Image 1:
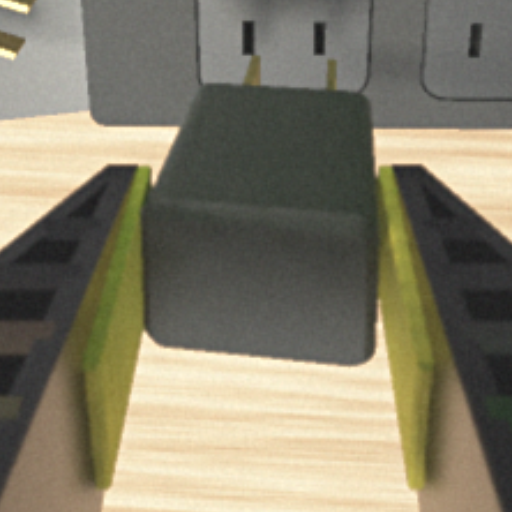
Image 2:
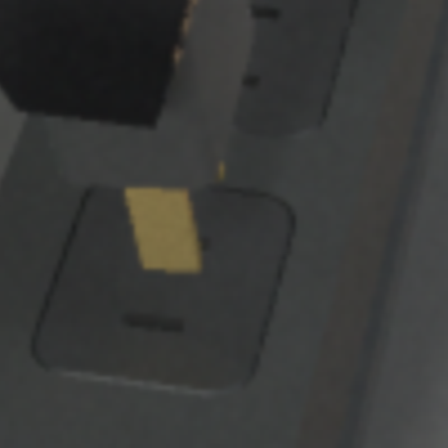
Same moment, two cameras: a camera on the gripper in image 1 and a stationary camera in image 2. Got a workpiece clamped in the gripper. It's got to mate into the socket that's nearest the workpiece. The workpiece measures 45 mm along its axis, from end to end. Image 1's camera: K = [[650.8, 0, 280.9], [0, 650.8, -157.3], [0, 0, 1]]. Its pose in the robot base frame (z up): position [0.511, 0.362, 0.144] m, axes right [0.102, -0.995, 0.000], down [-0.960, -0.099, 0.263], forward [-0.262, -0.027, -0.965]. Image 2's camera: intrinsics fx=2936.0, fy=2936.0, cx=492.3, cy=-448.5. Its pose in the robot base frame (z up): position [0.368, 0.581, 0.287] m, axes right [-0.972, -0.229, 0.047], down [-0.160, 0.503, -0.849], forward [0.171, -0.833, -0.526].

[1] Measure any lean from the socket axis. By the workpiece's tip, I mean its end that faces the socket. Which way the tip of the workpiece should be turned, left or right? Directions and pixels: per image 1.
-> It should be turned to the left.
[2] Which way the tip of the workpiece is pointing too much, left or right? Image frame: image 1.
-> It points too much to the right.
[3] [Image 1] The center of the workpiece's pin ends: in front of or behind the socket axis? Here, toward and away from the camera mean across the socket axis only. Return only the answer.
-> Behind
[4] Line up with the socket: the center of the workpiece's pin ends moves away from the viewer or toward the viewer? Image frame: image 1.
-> Toward
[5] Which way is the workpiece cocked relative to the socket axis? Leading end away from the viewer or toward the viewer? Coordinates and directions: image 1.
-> Away
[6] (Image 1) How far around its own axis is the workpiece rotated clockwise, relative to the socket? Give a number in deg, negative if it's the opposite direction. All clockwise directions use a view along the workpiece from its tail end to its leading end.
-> -1
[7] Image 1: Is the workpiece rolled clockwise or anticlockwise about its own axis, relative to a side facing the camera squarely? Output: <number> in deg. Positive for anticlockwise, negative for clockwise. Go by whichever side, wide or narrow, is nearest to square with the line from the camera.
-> 9
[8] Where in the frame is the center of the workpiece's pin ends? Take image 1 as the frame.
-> (294, 73)
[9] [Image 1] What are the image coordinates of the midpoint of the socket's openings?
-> (283, 38)
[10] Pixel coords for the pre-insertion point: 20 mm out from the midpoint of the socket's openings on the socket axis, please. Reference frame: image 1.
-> (284, 112)
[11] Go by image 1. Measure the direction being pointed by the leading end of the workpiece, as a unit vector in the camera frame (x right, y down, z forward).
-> [0.11, -0.15, 0.98]
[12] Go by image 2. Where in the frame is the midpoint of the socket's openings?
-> (166, 280)
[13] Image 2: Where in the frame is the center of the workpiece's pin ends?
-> (185, 221)
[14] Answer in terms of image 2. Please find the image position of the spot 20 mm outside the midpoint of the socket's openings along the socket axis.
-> (164, 148)
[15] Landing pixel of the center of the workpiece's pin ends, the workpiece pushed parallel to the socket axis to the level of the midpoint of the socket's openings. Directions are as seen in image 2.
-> (186, 271)
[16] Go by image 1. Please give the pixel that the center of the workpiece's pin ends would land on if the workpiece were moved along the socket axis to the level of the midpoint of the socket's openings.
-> (293, 47)
